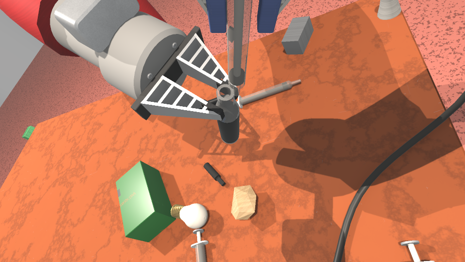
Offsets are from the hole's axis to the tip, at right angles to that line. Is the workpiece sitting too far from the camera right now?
No

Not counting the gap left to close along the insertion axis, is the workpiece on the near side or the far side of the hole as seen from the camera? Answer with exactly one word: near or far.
near

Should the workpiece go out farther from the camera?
Yes

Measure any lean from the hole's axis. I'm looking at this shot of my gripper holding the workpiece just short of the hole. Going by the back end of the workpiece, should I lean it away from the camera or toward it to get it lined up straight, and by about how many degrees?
Toward the camera, 3°

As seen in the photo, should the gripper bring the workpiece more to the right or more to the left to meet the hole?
It should bring it more to the left.
